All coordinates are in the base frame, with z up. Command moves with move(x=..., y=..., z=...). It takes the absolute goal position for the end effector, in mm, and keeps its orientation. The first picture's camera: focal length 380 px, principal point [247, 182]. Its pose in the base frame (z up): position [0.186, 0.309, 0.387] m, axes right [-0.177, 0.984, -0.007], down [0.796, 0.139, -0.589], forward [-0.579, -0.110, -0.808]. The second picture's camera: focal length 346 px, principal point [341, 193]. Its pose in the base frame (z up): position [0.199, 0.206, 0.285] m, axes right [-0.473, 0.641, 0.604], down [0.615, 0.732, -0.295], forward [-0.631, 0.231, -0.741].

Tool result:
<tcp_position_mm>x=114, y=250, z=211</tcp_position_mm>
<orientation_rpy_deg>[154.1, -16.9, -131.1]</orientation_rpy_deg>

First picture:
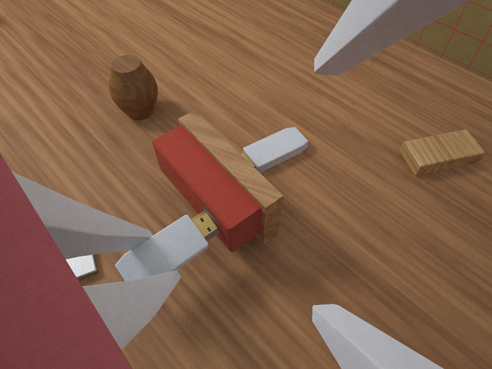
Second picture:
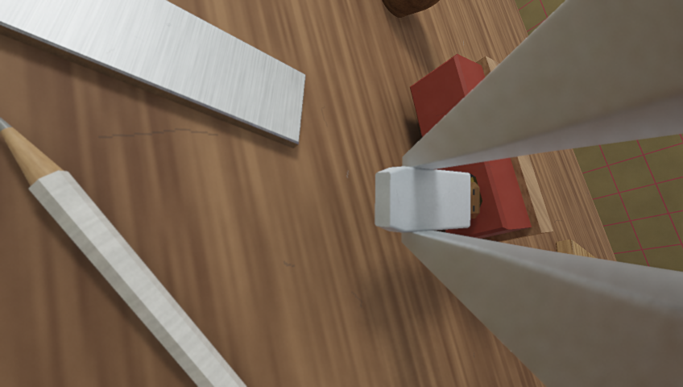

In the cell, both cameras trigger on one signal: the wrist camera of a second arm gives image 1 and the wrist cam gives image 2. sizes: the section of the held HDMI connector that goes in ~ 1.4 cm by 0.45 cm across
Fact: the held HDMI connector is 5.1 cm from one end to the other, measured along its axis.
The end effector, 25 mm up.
move(x=114, y=250, z=236)
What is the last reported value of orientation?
[154.1, -16.9, -131.1]
